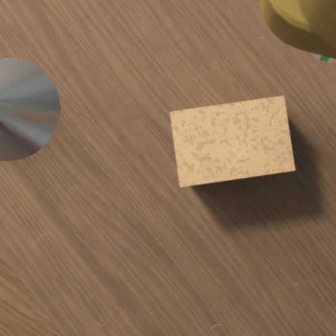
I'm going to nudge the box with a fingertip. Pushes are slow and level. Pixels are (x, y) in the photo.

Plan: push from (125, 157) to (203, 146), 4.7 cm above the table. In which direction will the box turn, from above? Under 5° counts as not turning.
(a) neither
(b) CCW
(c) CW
a
